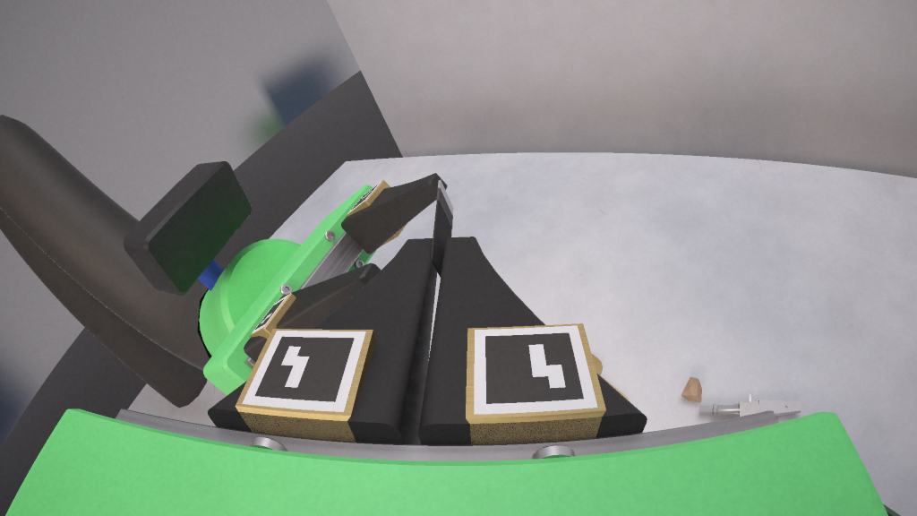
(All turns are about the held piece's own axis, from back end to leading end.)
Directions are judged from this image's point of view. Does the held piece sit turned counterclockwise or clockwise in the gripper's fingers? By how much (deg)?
counterclockwise, 16°
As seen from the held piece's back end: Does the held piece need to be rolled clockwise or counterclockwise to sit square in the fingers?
clockwise
